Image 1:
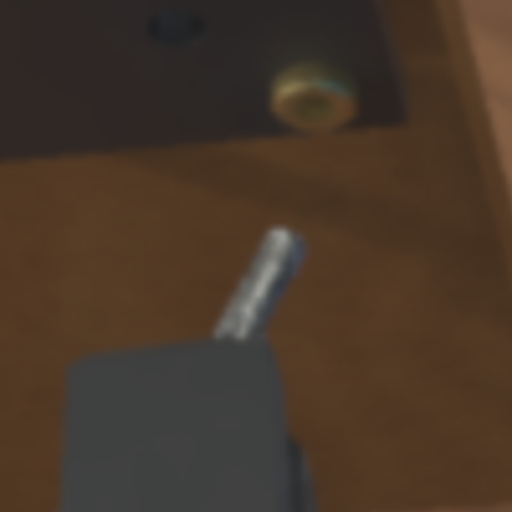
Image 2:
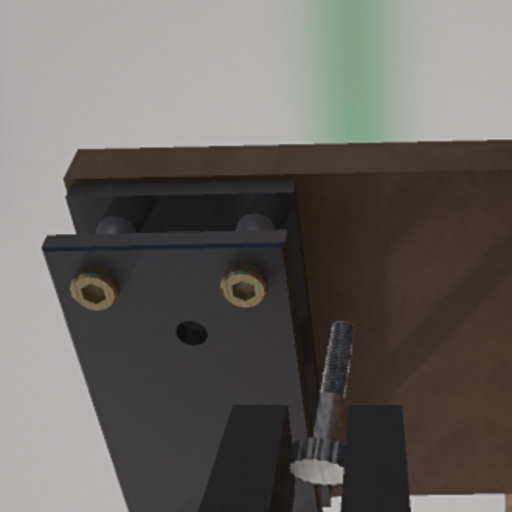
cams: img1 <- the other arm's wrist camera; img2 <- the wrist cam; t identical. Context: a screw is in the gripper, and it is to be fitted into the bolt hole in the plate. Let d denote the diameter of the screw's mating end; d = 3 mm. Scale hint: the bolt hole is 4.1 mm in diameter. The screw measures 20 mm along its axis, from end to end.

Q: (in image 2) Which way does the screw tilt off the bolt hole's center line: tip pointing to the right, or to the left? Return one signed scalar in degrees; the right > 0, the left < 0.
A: 1.8
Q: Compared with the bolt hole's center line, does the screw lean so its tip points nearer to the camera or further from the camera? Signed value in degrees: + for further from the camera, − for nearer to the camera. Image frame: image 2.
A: -20.8
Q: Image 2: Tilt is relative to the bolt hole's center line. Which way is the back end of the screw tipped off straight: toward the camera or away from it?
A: The back end is tipped away from the camera.
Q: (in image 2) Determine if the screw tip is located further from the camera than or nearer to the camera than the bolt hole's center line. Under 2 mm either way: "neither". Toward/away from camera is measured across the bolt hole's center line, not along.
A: nearer
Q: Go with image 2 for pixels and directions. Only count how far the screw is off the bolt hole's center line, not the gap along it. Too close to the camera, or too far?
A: Too close.
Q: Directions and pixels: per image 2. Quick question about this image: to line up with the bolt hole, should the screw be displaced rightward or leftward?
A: It should be displaced leftward.
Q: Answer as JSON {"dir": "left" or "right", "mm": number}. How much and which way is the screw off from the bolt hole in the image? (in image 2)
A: {"dir": "right", "mm": 19}
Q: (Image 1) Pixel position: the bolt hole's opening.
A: (177, 28)
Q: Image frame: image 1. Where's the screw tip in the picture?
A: (287, 242)
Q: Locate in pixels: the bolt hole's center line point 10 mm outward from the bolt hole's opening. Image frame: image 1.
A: (169, 151)
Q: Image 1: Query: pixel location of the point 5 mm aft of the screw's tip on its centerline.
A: (259, 296)
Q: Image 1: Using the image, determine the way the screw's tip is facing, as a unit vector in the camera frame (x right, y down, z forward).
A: [0.33, -0.65, 0.68]
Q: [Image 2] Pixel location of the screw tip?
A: (343, 326)
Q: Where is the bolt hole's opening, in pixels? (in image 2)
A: (191, 333)
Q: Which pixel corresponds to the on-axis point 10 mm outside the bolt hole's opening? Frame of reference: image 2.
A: (178, 385)
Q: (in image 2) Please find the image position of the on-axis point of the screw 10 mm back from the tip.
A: (332, 398)
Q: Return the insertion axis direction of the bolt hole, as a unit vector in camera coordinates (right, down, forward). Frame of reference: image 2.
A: [0.00, -0.68, 0.73]
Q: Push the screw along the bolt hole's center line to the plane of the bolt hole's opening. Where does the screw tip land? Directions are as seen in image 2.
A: (345, 307)
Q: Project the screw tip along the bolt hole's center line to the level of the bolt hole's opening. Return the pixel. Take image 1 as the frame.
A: (289, 195)
